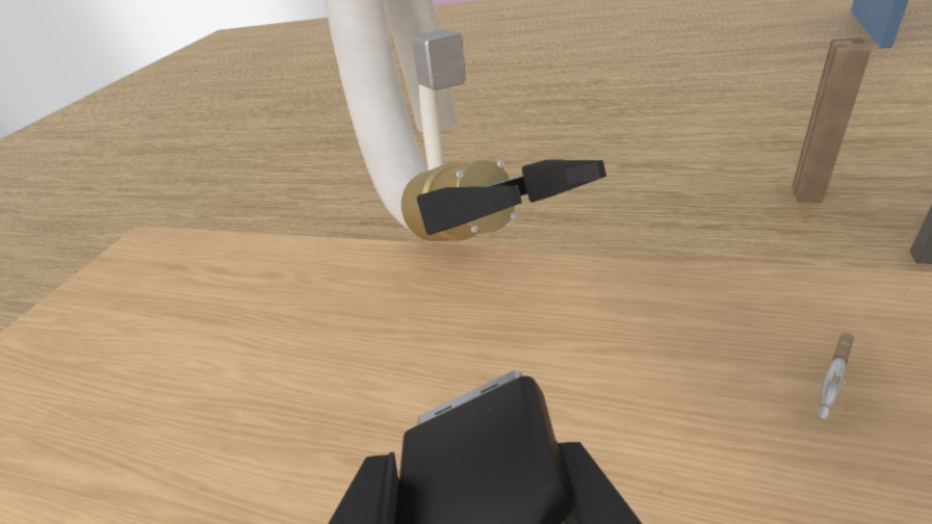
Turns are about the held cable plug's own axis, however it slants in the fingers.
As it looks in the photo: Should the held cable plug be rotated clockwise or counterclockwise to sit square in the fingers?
clockwise
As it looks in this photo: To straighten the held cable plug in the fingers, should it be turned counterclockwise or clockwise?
clockwise
